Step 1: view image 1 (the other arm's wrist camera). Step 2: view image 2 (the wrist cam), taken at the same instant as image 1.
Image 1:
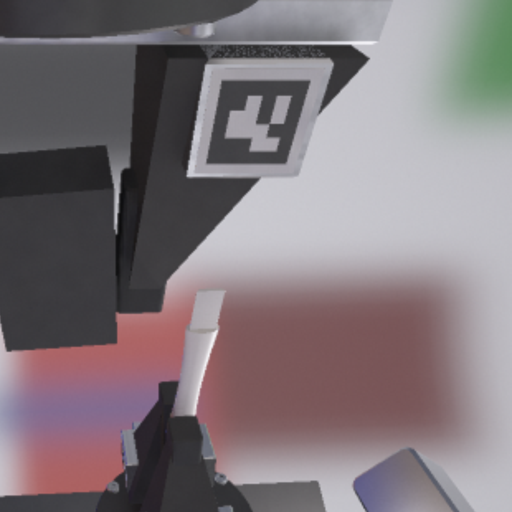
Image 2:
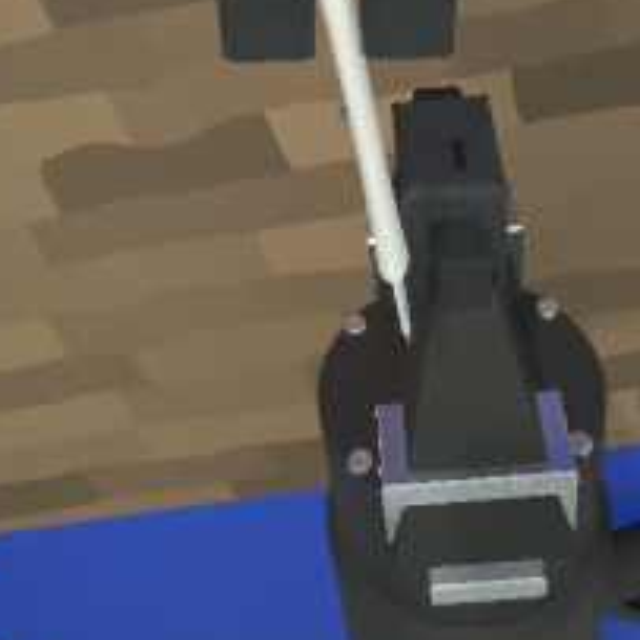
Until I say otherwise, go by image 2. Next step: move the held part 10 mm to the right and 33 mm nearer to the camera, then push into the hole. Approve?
No. That move goes the wrong way. Swing the held part's rear end 4° to the right and 2° nearer to the camera, pivoting on its tip. Move the held part 10 mm to the right and 33 mm further from the camera. Then push it straight in.
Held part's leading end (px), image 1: (210, 289)
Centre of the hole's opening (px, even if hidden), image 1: (75, 329)
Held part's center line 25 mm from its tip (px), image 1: (195, 357)
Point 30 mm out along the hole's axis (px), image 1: (82, 413)
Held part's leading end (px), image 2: (405, 318)
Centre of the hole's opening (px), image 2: (457, 151)
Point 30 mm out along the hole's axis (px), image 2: (452, 9)
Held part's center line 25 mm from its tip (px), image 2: (379, 196)
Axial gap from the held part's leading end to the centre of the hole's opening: 0 mm
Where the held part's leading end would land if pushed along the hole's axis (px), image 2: (405, 320)
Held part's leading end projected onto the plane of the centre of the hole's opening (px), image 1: (210, 288)

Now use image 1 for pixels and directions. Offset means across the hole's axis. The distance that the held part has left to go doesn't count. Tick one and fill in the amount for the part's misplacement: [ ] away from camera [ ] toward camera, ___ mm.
Away from camera, 16 mm

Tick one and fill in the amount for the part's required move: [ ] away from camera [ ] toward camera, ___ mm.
Toward camera, 16 mm

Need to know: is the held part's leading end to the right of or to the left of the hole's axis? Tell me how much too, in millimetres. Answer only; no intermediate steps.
31 mm right

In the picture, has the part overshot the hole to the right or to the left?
It has overshot to the right.
